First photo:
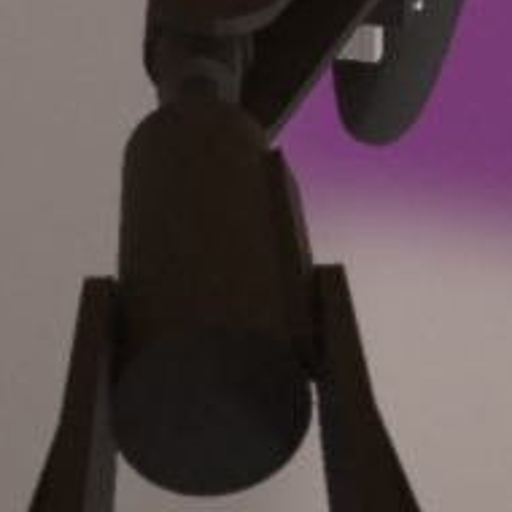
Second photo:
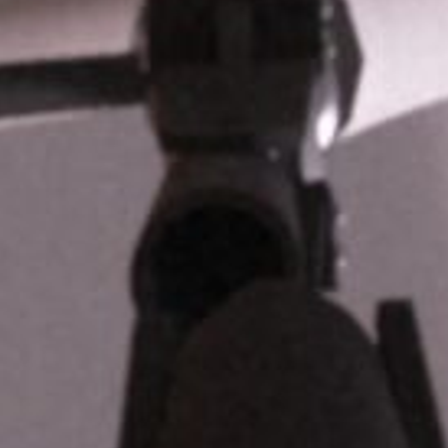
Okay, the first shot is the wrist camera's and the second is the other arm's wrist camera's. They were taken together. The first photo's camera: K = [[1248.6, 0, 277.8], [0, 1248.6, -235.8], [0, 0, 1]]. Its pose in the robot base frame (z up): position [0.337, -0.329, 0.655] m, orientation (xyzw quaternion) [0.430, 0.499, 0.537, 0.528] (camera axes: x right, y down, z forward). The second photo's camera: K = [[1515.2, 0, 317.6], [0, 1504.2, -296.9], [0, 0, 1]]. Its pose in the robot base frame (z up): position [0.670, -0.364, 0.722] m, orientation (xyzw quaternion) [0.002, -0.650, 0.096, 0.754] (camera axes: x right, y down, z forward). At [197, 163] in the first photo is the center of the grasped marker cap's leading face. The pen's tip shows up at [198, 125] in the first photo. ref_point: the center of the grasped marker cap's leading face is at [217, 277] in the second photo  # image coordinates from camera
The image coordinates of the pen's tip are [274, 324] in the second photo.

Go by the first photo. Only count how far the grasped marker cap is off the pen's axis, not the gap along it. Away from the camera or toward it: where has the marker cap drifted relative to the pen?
Toward it
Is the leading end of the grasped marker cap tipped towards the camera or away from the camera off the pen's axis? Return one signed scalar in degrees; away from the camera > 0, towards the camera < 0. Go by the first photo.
0
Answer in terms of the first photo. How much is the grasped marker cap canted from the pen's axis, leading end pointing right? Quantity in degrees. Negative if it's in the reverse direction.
-2
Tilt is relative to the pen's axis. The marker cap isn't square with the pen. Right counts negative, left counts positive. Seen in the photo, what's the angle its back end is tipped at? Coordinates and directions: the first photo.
-2°
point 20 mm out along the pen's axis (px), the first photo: [199, 202]
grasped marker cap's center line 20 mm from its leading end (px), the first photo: [202, 255]
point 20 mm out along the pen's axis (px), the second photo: [271, 275]
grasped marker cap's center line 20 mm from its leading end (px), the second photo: [220, 243]
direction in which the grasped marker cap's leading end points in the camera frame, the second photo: [0.04, -0.16, -0.99]
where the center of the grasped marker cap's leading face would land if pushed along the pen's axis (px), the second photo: [212, 327]
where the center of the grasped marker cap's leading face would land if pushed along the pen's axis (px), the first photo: [196, 88]
